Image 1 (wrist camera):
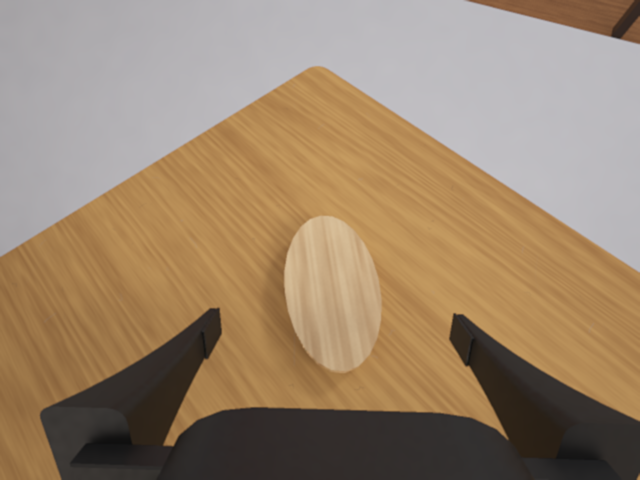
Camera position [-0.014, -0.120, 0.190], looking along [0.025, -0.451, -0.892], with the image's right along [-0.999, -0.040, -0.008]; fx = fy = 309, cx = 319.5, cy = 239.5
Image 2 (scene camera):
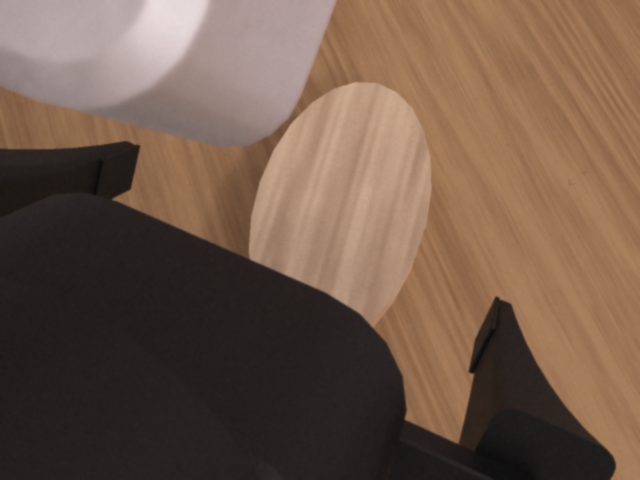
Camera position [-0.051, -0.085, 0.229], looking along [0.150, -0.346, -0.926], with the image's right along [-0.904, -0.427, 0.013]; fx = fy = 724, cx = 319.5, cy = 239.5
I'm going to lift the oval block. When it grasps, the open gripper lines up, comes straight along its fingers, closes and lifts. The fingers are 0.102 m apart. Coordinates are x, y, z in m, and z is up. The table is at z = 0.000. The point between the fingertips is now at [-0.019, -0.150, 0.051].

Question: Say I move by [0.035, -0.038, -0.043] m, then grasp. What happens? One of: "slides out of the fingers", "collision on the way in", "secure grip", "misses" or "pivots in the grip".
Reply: collision on the way in

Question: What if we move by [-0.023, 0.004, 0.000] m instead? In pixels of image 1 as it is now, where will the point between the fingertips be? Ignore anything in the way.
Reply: [388, 335]

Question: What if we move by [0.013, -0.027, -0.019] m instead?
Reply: [310, 279]

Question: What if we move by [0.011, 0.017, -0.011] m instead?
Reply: [310, 365]

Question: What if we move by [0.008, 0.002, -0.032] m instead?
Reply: [318, 338]
